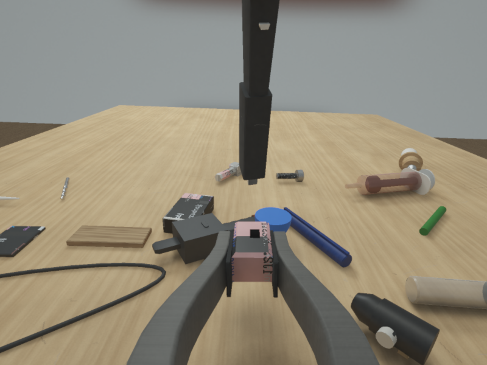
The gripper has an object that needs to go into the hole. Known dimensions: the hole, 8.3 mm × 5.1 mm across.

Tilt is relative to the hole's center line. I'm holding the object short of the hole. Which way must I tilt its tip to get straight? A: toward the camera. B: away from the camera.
A
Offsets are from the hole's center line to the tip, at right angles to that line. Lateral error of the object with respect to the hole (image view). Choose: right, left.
Left
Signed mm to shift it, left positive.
-2 mm
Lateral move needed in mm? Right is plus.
2 mm
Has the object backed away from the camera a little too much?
Yes
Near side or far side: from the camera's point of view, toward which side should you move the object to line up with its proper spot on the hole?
Near side
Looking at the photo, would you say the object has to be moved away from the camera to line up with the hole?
No
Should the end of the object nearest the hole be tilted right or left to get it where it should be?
right
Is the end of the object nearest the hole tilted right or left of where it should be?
left
